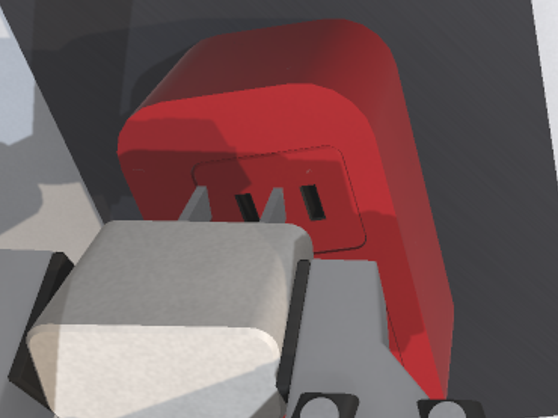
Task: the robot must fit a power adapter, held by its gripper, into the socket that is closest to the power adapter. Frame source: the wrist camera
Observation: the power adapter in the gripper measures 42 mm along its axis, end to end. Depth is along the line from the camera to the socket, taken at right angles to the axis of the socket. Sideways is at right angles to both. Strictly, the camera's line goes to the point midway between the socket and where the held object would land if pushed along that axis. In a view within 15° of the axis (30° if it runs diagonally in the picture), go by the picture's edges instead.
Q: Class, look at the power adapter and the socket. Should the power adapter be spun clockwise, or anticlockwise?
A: anticlockwise
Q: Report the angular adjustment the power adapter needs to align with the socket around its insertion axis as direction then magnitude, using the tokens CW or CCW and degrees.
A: CCW 10.7
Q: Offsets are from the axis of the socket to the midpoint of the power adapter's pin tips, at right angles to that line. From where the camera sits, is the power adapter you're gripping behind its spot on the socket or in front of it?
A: In front
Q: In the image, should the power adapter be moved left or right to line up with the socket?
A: Right
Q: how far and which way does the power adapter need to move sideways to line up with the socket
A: 6.4 mm right
